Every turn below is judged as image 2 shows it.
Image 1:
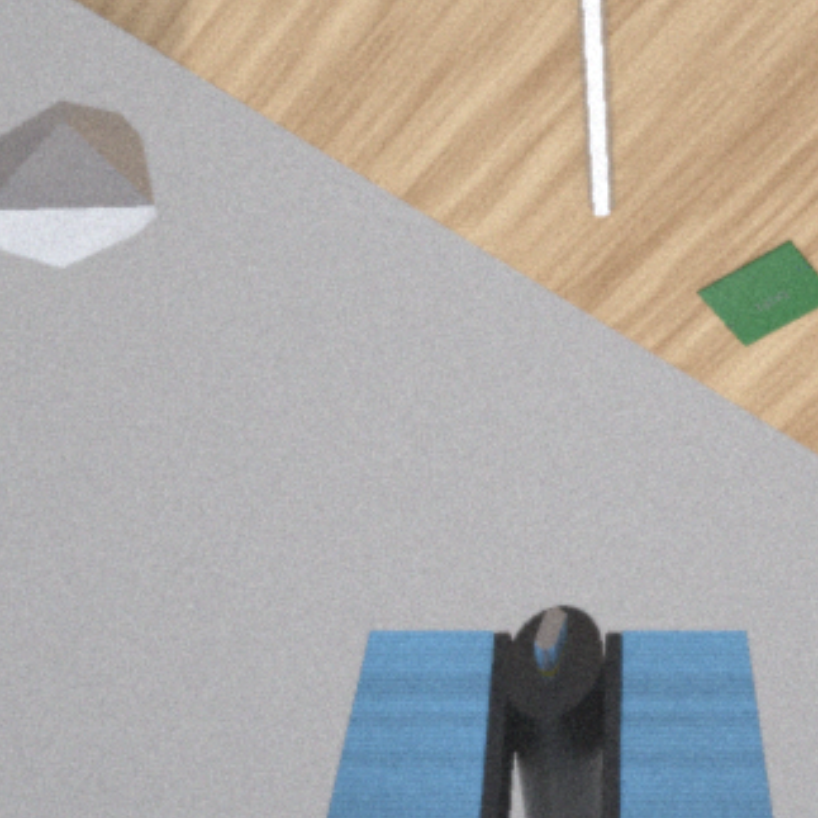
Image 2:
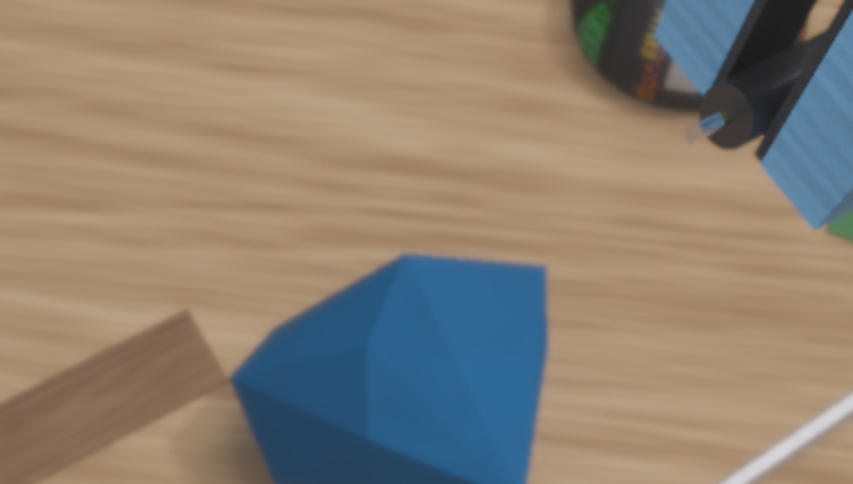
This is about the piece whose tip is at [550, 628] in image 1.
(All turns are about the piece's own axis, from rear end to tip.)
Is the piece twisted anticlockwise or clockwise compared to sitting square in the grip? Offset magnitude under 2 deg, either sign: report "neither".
clockwise
